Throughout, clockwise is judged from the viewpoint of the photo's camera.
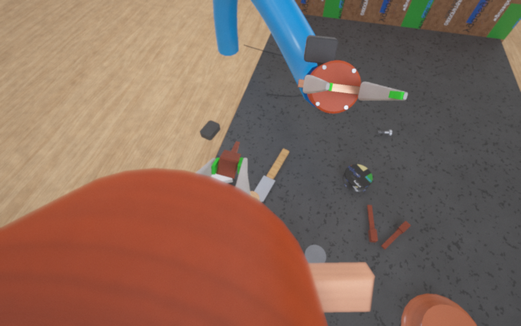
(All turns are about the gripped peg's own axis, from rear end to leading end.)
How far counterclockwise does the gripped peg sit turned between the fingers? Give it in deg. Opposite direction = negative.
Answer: -15.9
